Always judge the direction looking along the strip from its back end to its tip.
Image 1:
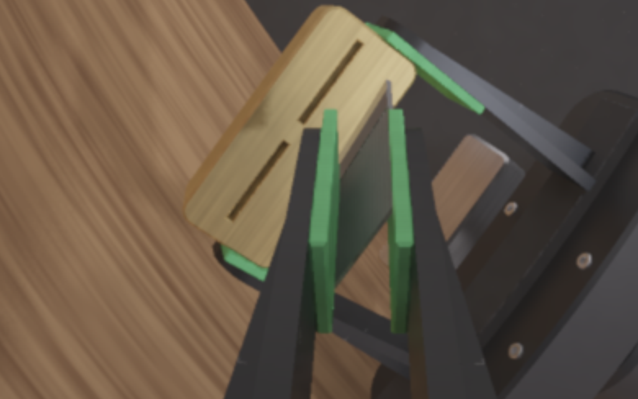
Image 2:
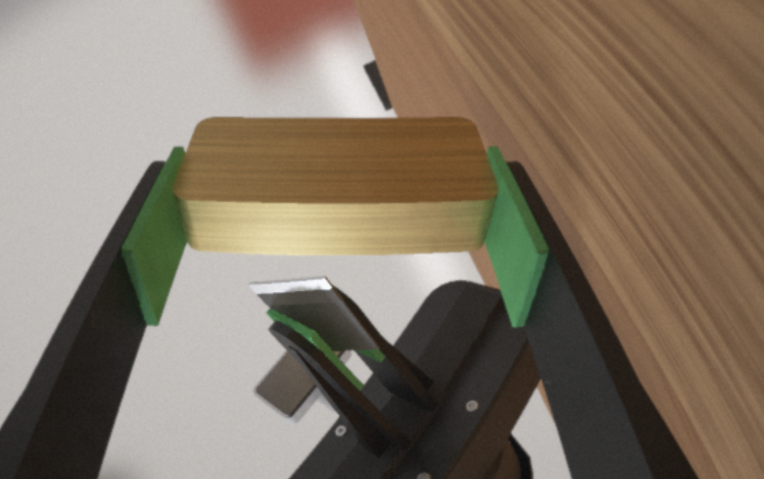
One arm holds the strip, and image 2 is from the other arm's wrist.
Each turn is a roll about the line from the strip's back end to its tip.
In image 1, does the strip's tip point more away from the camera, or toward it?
Away
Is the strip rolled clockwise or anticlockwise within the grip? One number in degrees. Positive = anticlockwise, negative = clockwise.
-28
